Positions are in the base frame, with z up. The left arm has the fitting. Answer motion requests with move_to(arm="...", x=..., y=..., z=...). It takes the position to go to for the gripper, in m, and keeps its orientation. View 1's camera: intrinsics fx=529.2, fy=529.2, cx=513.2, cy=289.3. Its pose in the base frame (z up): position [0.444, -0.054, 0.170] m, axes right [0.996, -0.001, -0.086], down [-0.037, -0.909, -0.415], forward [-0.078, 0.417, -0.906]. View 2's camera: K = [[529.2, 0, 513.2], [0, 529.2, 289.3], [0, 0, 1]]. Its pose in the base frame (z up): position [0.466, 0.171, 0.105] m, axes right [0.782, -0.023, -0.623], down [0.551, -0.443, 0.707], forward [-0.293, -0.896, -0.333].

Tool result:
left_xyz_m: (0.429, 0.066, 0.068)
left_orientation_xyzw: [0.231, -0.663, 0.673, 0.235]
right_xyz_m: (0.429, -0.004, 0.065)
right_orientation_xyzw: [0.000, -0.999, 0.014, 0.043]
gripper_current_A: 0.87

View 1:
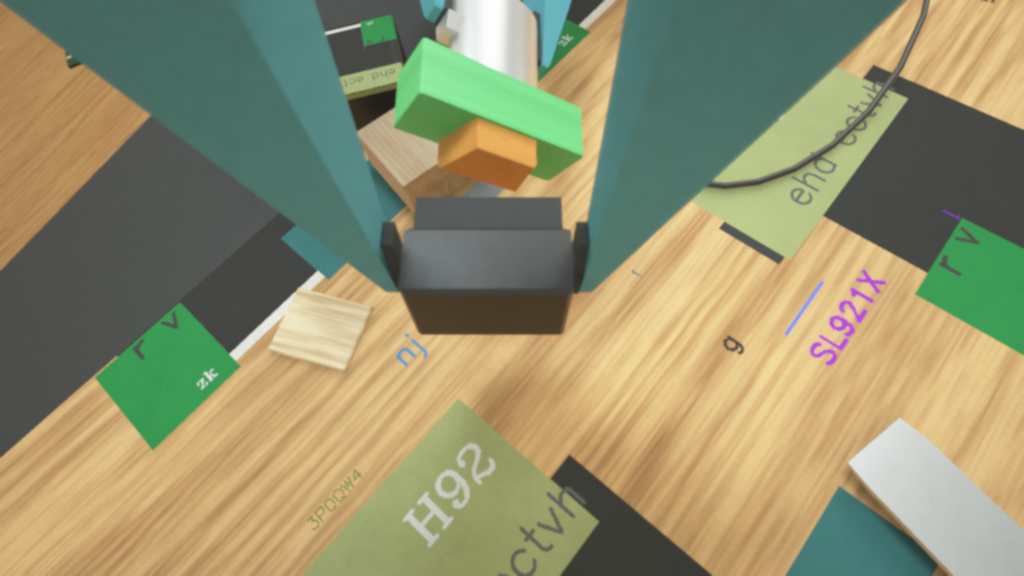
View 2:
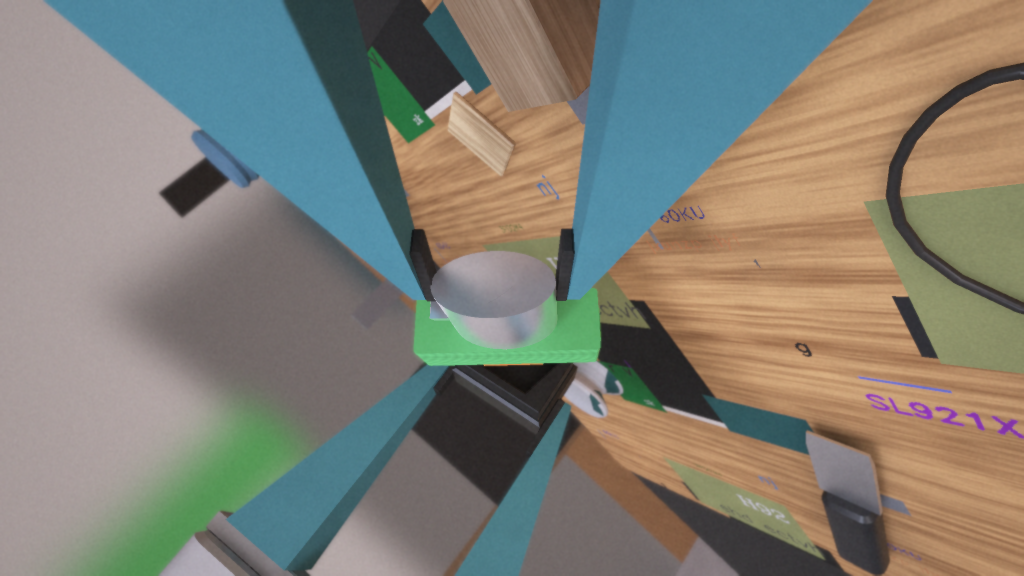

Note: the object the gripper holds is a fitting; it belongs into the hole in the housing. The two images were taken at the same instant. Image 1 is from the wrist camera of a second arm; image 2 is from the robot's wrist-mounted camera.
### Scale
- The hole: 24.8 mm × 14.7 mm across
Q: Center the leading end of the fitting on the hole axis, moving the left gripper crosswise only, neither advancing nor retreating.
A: move_to(arm="left", x=0.429, y=0.066, z=0.068)
